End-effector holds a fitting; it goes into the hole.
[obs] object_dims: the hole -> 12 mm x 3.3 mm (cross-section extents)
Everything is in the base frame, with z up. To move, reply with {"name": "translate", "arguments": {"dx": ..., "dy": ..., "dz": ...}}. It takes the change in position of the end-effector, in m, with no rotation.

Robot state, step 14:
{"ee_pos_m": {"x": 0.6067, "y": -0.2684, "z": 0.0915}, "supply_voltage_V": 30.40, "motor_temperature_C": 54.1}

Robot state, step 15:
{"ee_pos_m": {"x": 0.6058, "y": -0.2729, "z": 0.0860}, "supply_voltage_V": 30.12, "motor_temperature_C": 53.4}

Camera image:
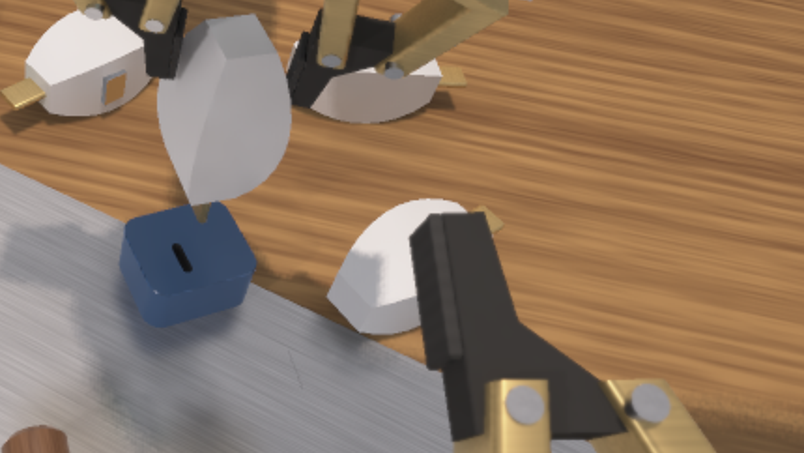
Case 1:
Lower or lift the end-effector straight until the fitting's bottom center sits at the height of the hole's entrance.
{"name": "translate", "arguments": {"dx": 0.0000, "dy": 0.0000, "dz": -0.0110}}
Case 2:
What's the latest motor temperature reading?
53.4 C
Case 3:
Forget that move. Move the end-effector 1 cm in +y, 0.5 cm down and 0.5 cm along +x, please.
{"name": "translate", "arguments": {"dx": 0.0050, "dy": 0.0100, "dz": -0.0050}}
